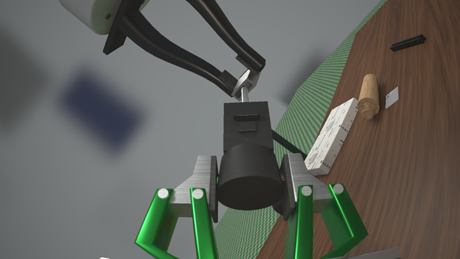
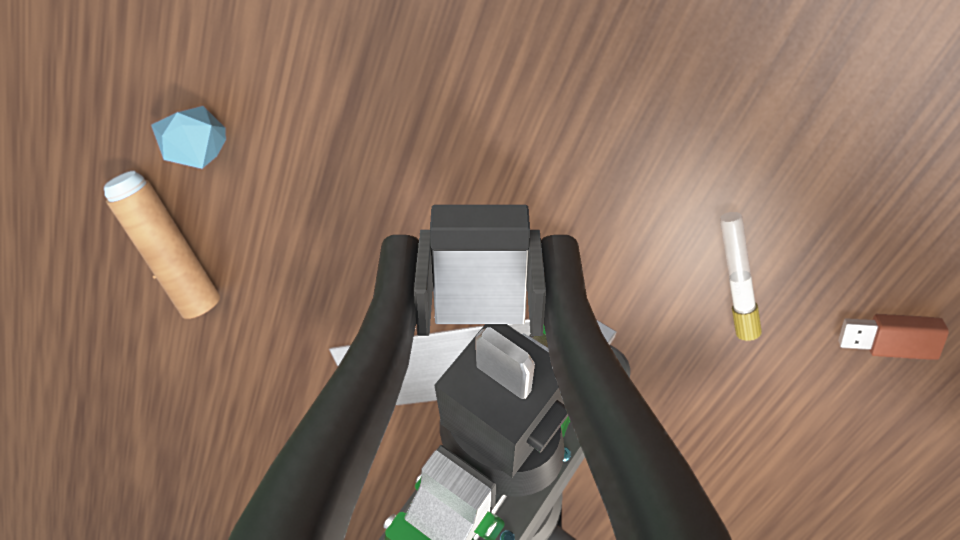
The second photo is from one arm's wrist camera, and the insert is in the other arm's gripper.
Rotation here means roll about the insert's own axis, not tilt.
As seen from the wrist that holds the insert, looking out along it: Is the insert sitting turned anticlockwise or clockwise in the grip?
anticlockwise
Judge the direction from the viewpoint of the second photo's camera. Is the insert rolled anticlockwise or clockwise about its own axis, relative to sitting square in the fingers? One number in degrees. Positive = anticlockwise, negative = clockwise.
-2
